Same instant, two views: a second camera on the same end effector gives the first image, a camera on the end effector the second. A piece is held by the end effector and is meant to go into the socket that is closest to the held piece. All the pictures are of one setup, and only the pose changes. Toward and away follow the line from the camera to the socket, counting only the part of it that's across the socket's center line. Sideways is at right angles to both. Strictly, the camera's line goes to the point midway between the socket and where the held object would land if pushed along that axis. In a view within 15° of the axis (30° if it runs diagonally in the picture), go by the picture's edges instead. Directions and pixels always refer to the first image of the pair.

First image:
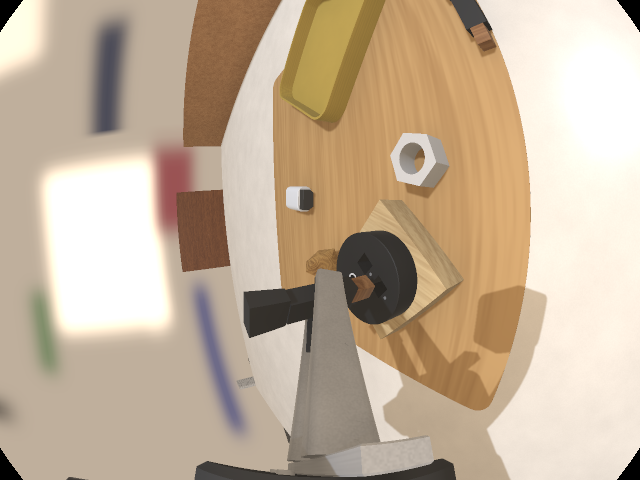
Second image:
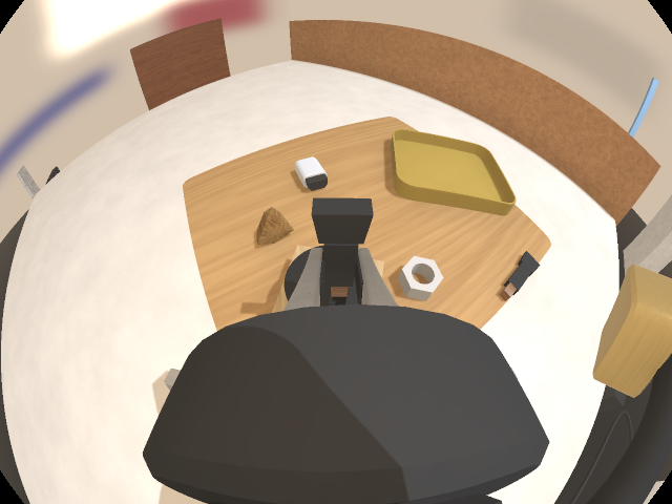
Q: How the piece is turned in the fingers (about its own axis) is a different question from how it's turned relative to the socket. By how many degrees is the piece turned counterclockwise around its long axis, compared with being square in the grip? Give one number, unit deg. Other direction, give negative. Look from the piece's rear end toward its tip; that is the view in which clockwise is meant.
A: 0
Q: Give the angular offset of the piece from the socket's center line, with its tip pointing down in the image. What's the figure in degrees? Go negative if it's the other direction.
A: 0
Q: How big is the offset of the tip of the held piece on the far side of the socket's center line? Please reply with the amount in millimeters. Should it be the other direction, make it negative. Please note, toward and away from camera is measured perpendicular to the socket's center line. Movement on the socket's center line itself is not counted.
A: 1.3
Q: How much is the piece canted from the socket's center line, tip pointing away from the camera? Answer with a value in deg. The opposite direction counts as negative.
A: 0
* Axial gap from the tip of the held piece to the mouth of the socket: 6.8 mm

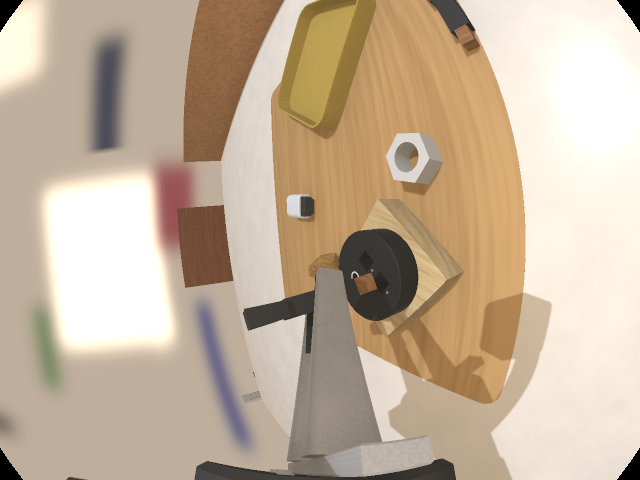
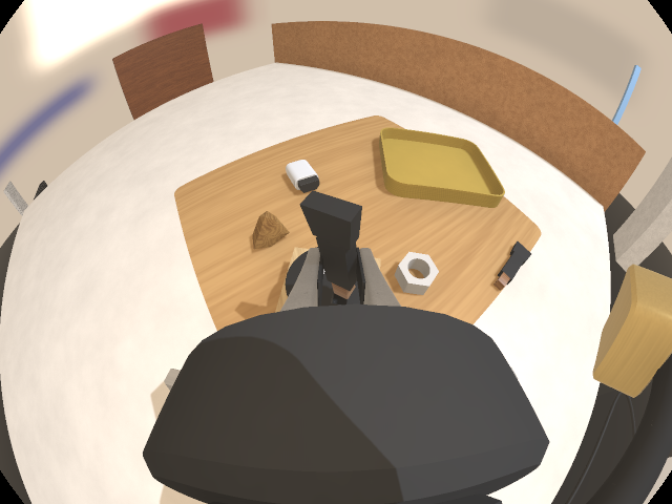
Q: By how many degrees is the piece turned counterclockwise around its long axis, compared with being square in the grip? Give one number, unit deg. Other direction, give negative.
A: -31
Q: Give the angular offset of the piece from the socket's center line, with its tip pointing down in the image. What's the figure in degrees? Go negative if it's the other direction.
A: -3
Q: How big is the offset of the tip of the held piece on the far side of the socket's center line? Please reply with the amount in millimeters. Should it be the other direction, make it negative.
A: -2.5
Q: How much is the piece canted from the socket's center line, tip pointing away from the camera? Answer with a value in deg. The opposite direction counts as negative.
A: -6
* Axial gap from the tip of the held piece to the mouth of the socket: 10.3 mm

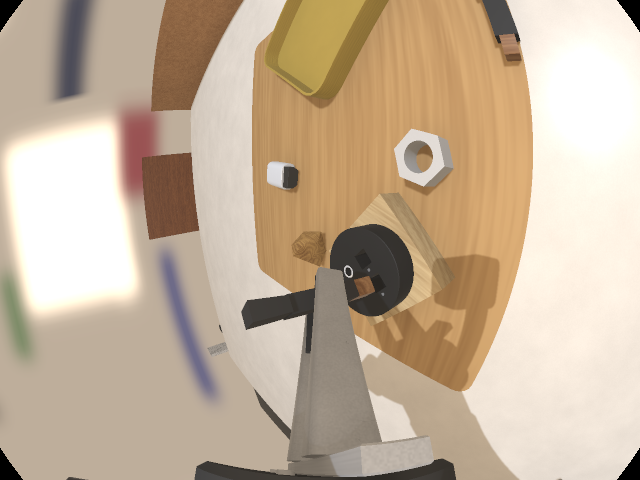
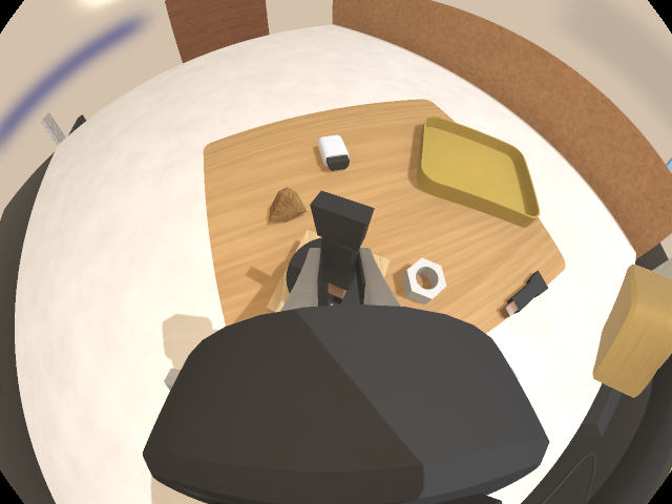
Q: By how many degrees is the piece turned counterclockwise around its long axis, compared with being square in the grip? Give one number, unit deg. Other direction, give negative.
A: -26
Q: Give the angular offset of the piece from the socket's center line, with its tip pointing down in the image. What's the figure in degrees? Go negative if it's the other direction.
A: 7
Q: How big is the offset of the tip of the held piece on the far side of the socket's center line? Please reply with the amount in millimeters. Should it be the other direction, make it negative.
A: -1.3
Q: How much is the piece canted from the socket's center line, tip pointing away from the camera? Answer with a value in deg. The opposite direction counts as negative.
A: -5
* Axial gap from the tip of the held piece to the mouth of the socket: 9.6 mm

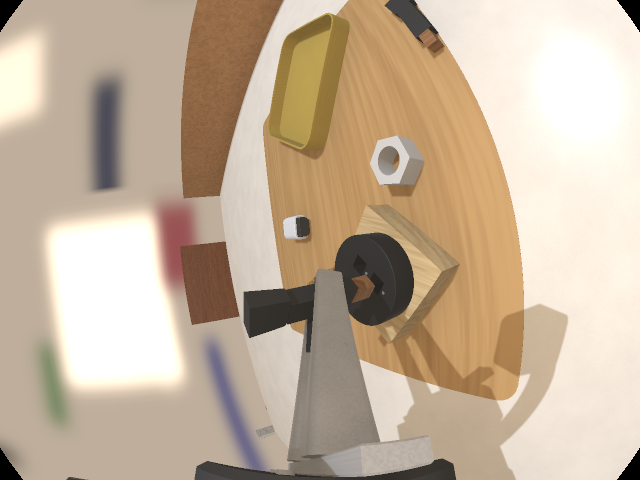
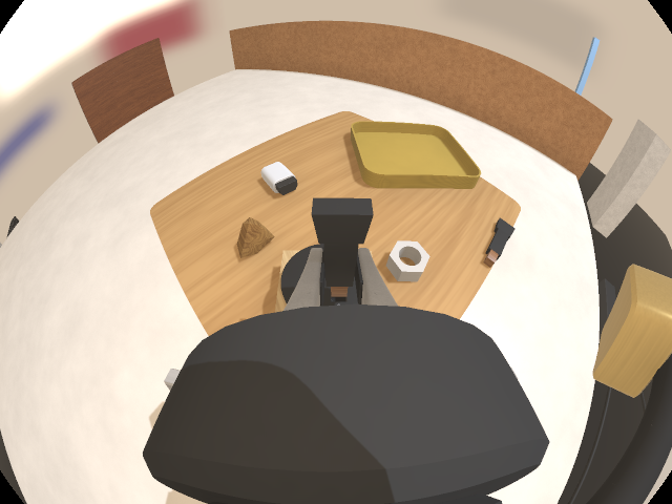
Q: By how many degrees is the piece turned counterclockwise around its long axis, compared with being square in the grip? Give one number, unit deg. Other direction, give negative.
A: 0
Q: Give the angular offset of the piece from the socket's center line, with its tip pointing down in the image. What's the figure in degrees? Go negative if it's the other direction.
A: 0
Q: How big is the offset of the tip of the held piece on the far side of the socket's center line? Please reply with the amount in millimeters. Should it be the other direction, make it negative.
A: 0.0
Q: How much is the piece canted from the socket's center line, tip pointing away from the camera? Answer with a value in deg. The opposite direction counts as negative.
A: 0
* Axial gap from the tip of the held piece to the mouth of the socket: 6.5 mm

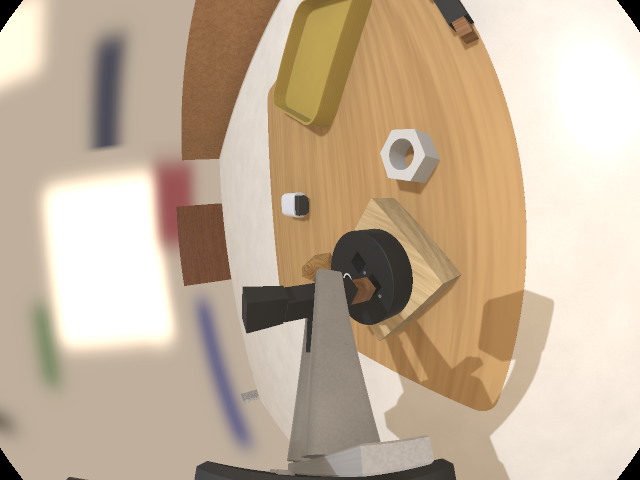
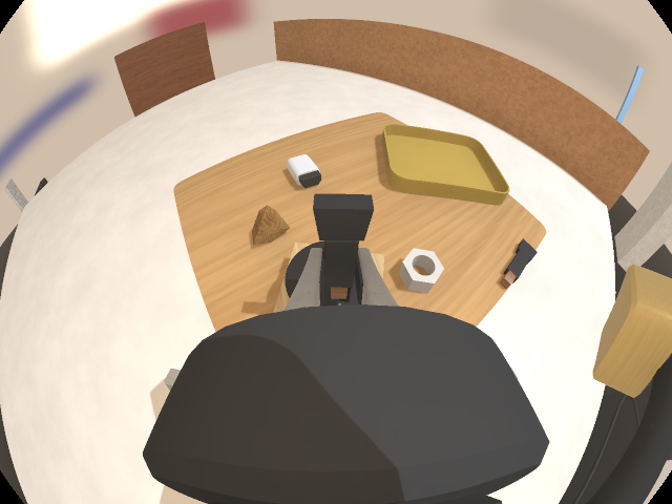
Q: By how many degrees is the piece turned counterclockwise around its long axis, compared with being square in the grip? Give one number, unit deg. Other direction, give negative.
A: 0
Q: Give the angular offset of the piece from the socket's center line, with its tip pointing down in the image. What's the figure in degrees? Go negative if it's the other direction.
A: 3
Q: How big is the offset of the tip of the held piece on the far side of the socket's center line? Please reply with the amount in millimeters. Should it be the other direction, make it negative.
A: 1.8
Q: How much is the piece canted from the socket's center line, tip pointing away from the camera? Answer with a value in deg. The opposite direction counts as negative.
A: -1
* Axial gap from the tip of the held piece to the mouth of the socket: 2.3 mm
